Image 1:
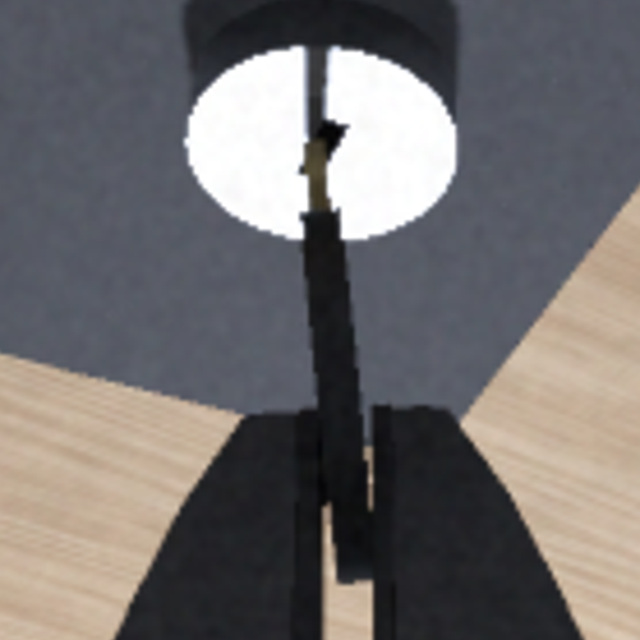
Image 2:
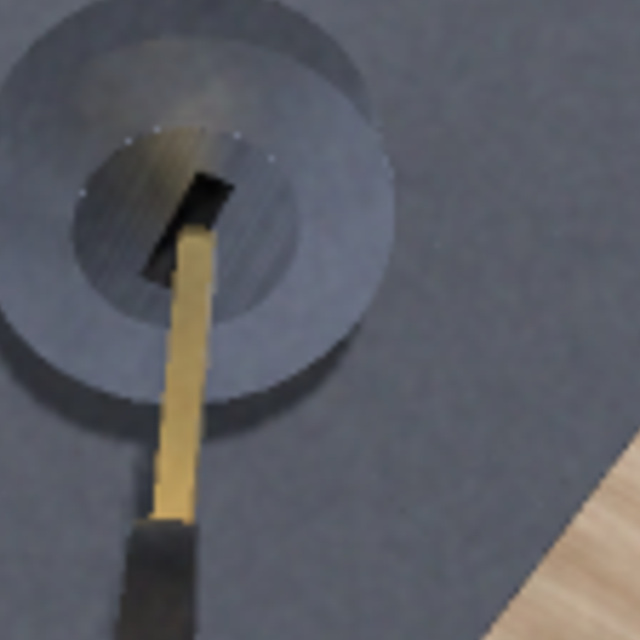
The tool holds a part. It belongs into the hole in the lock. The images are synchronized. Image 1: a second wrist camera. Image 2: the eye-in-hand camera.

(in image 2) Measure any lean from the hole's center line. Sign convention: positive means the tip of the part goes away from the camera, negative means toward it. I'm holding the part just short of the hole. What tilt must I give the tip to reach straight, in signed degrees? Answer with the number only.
15

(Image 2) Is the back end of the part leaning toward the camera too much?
No

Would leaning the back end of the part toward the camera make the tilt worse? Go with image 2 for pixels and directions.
No

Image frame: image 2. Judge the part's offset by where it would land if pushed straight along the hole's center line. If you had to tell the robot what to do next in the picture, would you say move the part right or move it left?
I'd say move it left.

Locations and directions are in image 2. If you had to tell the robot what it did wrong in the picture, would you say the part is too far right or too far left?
I'd say it's too far right.

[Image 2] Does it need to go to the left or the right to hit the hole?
left

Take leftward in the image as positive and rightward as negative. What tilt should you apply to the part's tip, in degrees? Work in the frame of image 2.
7°

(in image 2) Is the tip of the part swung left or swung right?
It's swung right.

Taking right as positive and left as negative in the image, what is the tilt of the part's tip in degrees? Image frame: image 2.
7°

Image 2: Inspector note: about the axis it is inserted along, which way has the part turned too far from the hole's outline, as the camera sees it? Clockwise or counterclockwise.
counterclockwise

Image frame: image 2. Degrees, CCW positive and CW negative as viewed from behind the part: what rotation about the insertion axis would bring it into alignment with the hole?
-26°

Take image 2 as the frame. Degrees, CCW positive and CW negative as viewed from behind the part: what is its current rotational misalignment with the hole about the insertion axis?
26°
